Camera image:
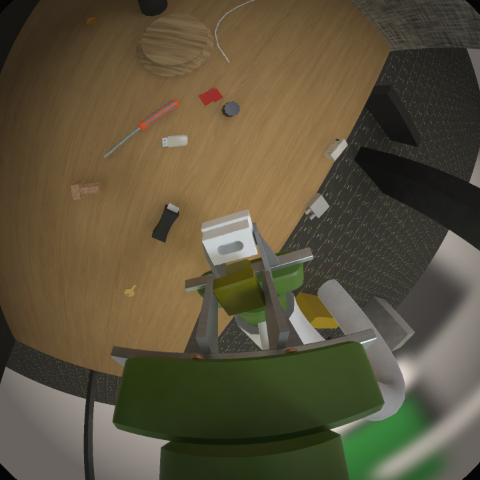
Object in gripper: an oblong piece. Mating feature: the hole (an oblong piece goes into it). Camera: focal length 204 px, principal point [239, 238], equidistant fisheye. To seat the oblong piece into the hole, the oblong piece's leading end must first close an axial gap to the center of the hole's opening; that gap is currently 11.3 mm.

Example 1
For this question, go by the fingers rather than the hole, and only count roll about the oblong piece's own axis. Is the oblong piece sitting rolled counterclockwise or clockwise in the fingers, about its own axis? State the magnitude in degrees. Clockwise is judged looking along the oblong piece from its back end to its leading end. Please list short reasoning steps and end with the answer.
Across its leading end, its midline runs from [228, 268] to [248, 261]
Square in the fingers, that would run from [227, 265] to [249, 264]
So it's rolled about 18° counterclockwise
Final answer: Counterclockwise, 18°
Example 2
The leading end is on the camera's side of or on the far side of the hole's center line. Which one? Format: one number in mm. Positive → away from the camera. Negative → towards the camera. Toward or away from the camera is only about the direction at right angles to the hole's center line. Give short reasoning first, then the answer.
Leading end at [238, 264], hole at [230, 248]
Gap along the axis ≈ 11.3 mm
Pushed straight in, it lands at [237, 253]
Its miss has a component of 6.0 px away from the camera
Scale that way ≈ 1.25 px/mm
Offset = 6.0 / 1.25 = 4.8 mm
Final answer: 4.8
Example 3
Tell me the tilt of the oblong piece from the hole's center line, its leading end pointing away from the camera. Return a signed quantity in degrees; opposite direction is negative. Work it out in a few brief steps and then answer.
If it were straight, the oblong piece would be seen about 40° from end-on
It's seen about 37° from end-on
Its back end leans 40 - 37 = 3° towards the camera, so its leading end points away from the camera
Final answer: 3
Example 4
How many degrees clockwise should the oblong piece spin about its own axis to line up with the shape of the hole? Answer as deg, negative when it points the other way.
4
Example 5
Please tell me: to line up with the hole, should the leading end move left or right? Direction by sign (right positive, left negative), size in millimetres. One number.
-4.3
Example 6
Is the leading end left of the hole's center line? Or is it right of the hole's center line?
Right
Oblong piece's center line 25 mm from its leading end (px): [239, 294]
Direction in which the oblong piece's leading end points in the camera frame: [-0.04, -0.50, 0.87]
